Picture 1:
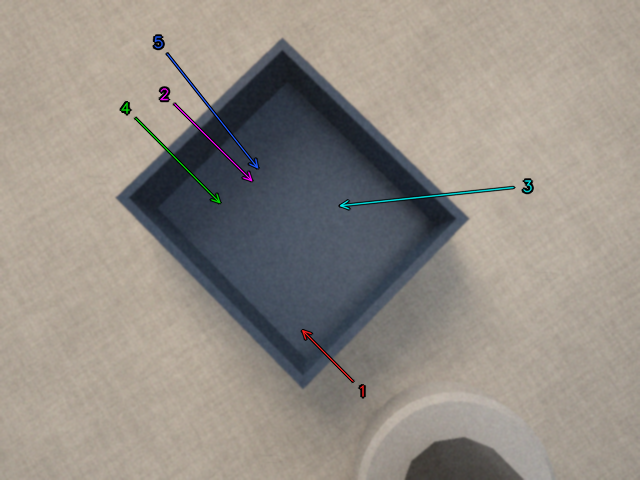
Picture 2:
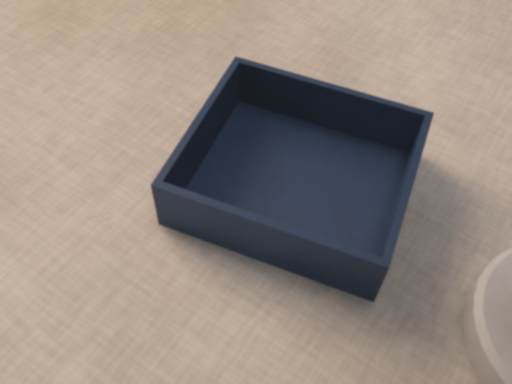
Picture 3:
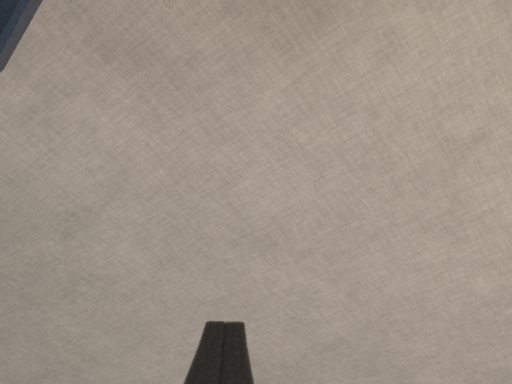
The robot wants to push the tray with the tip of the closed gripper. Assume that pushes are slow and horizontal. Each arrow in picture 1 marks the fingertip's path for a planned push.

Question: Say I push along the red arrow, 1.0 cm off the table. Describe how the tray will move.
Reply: It slides, and turns clockwise by about 10° (seen from above).

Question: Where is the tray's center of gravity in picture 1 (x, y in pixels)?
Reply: (295, 214)
